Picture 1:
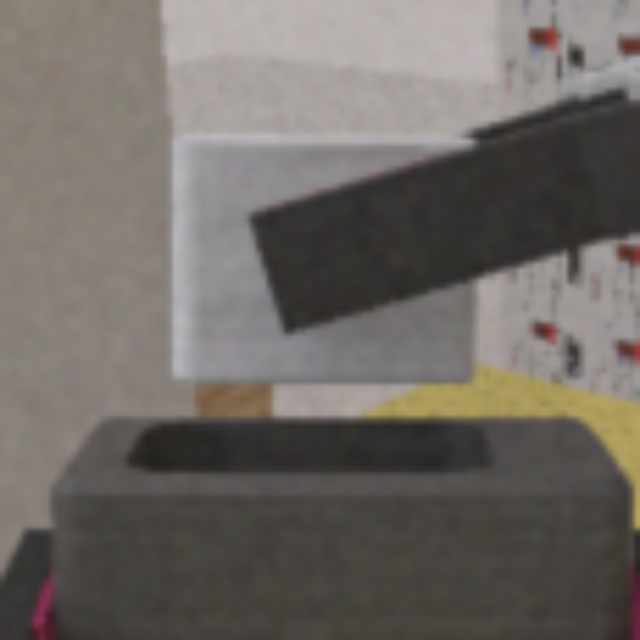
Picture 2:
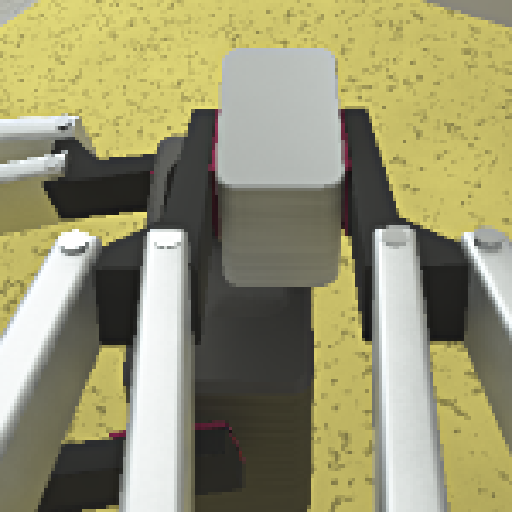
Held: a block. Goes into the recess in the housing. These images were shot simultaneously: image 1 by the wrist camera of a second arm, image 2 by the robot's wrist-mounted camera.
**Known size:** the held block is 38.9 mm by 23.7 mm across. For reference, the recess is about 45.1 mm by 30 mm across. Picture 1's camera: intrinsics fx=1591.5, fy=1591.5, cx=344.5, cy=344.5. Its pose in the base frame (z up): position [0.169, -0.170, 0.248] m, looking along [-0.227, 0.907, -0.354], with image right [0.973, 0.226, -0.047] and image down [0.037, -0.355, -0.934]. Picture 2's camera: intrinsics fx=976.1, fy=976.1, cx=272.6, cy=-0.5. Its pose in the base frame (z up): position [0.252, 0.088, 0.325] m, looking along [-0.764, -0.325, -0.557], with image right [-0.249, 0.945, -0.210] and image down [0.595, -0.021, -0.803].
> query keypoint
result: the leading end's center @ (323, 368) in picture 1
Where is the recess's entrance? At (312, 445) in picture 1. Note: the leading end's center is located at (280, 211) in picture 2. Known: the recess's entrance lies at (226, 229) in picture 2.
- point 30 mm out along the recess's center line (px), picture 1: (311, 207)
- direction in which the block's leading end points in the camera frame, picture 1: [-0.01, 0.99, 0.16]
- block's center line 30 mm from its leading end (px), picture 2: (279, 112)
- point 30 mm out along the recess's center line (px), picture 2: (220, 133)
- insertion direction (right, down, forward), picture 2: [0.01, 0.79, 0.61]
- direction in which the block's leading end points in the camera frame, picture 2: [0.01, 0.78, 0.62]
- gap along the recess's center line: 8 mm
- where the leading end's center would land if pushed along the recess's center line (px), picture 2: (281, 234)
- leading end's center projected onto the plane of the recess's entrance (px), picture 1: (323, 424)
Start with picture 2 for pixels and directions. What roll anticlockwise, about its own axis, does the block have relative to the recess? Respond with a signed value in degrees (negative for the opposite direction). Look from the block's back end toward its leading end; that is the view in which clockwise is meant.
1.2
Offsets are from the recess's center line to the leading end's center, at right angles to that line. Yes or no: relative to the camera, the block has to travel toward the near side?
No
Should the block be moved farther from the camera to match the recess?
Yes
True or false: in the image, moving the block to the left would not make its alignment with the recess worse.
True
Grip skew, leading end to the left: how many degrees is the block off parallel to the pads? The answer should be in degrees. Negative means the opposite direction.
0.0
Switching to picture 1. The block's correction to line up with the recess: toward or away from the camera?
Toward
